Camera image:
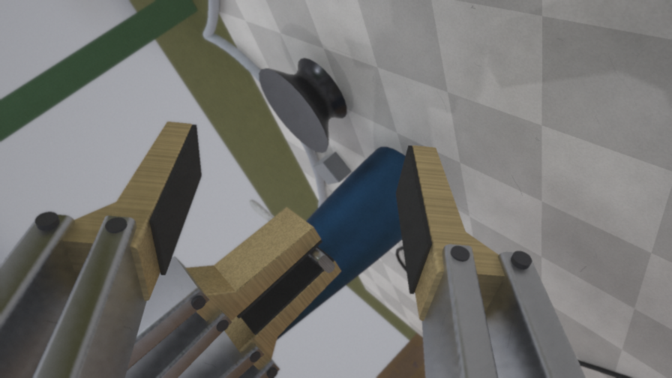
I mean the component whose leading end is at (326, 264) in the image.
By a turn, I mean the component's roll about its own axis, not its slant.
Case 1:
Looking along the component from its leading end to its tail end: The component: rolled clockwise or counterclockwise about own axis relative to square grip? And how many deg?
Counterclockwise, 7.8°
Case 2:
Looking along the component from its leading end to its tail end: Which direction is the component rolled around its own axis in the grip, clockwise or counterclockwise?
Counterclockwise
